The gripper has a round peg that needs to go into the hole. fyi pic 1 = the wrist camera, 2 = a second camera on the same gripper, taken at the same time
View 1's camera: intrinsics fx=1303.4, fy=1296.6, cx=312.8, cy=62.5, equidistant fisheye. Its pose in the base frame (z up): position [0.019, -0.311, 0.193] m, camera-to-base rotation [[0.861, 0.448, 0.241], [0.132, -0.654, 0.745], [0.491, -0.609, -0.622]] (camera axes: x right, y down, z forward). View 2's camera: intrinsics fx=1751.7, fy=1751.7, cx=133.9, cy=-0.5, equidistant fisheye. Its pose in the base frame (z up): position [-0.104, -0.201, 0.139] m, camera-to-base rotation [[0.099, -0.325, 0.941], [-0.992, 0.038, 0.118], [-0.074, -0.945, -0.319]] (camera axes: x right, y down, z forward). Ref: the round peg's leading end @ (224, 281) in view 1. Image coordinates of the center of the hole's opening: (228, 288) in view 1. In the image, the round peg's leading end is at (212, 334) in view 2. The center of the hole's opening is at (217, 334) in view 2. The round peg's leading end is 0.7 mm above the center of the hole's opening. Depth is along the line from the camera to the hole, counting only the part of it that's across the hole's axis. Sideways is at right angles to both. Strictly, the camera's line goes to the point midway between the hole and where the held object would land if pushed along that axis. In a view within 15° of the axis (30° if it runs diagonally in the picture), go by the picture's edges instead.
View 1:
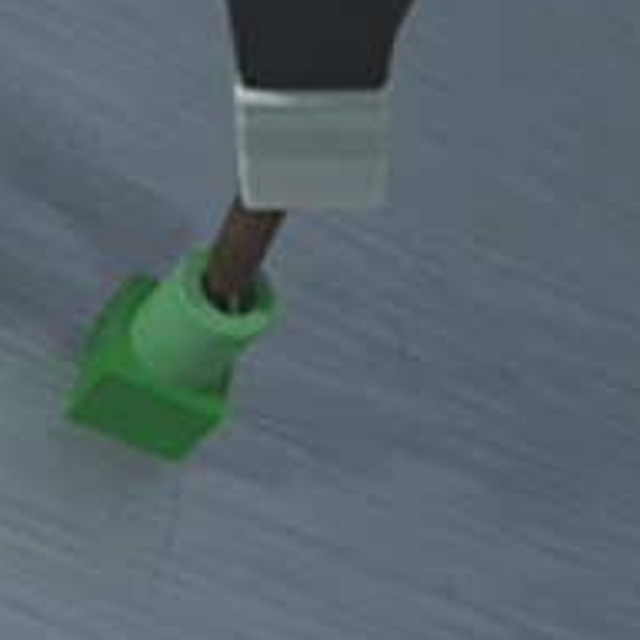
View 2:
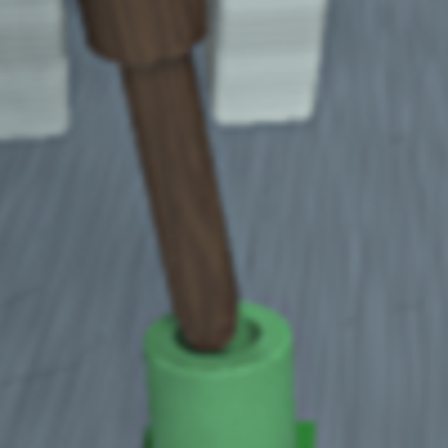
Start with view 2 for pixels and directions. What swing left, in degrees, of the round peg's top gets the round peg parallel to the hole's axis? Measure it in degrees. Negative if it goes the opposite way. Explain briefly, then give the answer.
Lower end at (212, 334)
30 mm back along its center line: (167, 118)
If it were straight, that would be at (197, 93)
The difference has a component of 30.3 px left
At about 9.37 px/mm, that's 30.3 / 9.37 = 3.2 mm
Its top leans asin(3.2 / 30) = 6° that way, so its lower end points right
=> -6
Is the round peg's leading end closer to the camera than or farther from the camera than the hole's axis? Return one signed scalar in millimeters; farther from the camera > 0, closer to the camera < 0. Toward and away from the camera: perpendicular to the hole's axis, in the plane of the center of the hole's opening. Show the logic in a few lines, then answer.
View 2: lower end at (212, 334), hole at (217, 334)
View 1: lower end at (224, 281), hole at (228, 288)
Let g be the gap along the axis, d the offset away from view 2's camera, and s the offset to the right in view 2
s ≈ -0.5 mm
In view 2 it looks 0.0 mm out along the axis: 0.87 g + 0.5 d = 0.0
In view 1 it looks -1.3 mm across the axis (right is positive): 0.88 d + 0.47 s = -1.3
Solving: g = 0.7 mm, d = -1.2 mm
=> -1.2
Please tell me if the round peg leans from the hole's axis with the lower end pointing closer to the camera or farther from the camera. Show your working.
If it were straight, the round peg would be seen about 60° from end-on
It's seen about 51° from end-on
Its top leans 60 - 51 = 9° closer to the camera, so its lower end points farther from the camera
=> farther
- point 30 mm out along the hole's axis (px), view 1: (323, 185)
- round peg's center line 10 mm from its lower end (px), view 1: (243, 240)
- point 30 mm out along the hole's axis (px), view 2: (202, 94)
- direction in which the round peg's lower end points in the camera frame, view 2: [0.18, 0.86, 0.47]
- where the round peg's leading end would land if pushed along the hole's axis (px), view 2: (213, 339)
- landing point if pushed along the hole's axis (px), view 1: (222, 283)
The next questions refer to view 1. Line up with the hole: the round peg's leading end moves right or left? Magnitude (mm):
right, 1.3 mm
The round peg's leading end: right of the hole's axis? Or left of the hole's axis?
left
